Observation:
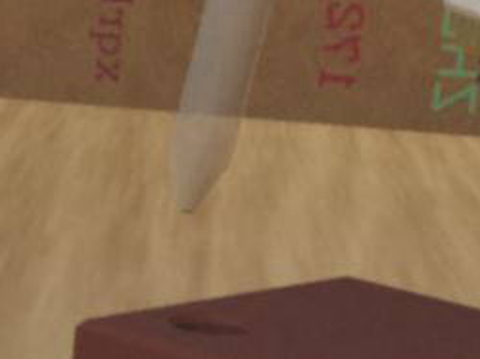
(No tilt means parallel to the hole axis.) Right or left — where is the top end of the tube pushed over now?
It is pushed over to the right.
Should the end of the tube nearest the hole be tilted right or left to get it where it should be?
right
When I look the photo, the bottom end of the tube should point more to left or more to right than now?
right
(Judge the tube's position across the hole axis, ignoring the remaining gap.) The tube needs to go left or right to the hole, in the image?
Right
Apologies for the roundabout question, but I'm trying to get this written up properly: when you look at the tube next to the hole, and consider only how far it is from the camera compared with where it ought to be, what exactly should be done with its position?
Move it closer to the camera
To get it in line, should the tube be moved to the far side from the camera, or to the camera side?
To the camera side, 26.4 mm.
